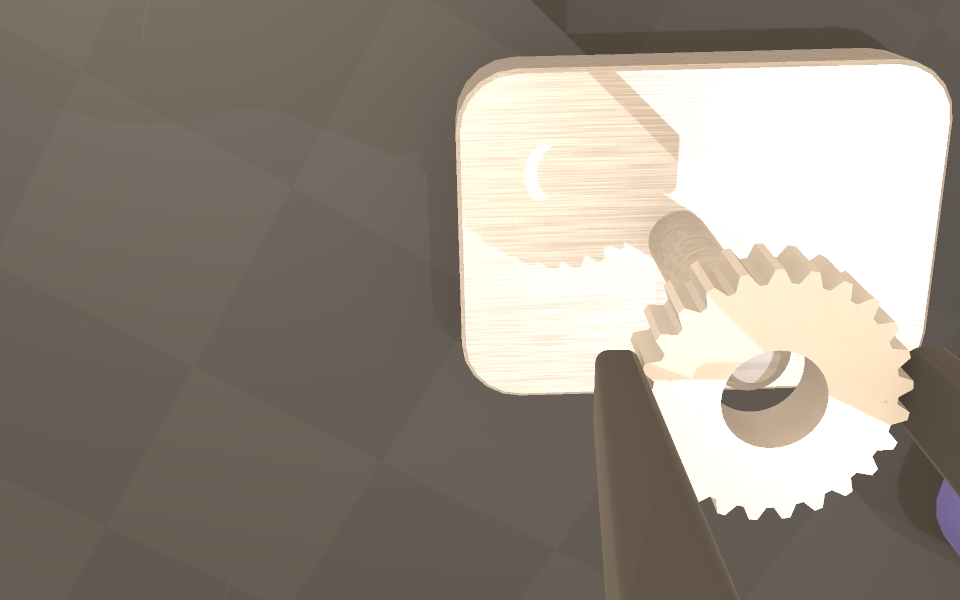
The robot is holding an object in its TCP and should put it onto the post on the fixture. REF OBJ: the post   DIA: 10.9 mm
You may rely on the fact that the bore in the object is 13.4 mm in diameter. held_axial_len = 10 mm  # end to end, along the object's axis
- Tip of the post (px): [754, 359]
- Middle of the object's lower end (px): [754, 366]
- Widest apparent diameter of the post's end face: 53 px
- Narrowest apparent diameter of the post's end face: 46 px
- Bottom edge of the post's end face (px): [752, 383]
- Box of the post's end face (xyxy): [728, 335, 780, 382]
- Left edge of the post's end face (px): [728, 359]
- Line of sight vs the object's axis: 28°
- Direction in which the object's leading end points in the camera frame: [-0.01, -0.34, 0.94]
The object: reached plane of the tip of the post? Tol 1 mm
Yes
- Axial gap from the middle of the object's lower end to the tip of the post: 0.3 mm
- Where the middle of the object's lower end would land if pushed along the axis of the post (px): [753, 365]
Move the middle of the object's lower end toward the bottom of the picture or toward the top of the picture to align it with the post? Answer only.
Up
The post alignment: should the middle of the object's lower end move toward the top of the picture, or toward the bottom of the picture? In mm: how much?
Up, 0.9 mm
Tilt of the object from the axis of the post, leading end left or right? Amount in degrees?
Right, 1°
